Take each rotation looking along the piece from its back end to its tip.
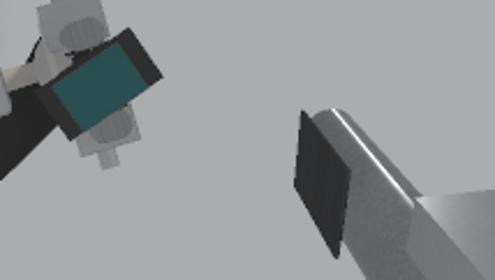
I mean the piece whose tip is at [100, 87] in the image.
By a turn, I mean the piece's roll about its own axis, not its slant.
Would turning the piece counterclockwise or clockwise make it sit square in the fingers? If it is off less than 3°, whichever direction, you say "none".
counterclockwise

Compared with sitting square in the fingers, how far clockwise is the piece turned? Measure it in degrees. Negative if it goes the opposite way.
+18
